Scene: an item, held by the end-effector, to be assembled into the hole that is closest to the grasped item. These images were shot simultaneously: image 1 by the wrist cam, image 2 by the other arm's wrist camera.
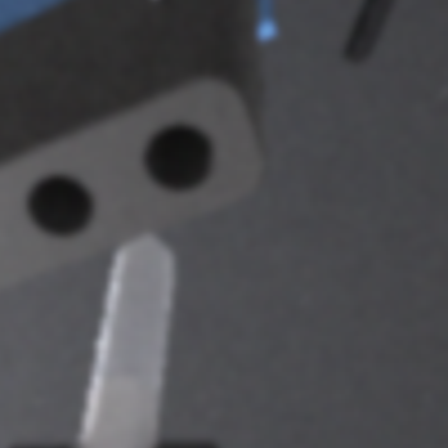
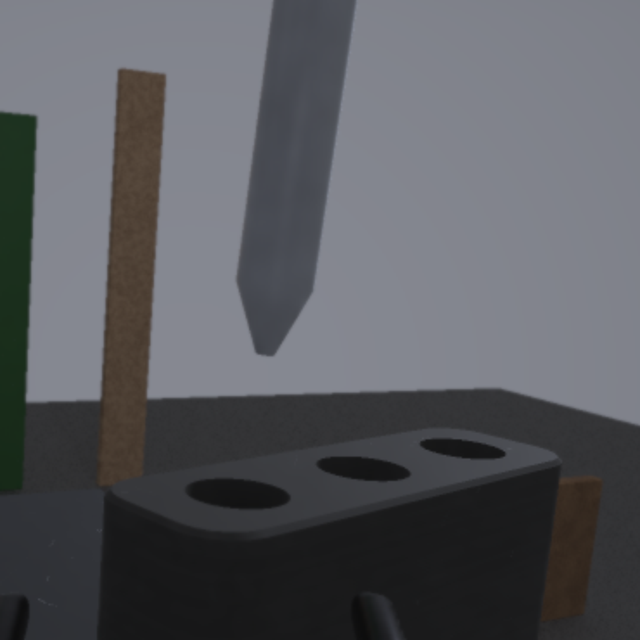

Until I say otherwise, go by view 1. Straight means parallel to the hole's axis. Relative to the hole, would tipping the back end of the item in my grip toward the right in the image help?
Yes
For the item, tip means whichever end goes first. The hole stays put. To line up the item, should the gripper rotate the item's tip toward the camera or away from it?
Rotate the tip 4° toward the camera.
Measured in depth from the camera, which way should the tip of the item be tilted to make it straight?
Toward the camera
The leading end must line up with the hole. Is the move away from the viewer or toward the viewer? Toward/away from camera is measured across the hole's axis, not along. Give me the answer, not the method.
Toward
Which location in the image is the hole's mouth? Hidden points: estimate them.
(179, 158)
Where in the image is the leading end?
(149, 239)
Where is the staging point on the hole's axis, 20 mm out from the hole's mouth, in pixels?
(176, 215)
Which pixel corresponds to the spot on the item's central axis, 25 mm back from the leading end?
(138, 311)
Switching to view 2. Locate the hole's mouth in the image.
(237, 493)
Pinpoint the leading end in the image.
(265, 353)
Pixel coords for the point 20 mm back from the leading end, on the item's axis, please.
(285, 206)
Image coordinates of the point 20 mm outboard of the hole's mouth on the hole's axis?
(249, 343)
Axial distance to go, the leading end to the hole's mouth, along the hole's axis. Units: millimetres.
17.6 mm
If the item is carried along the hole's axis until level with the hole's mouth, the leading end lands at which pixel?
(255, 478)
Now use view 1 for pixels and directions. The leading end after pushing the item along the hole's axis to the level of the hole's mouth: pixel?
(152, 189)
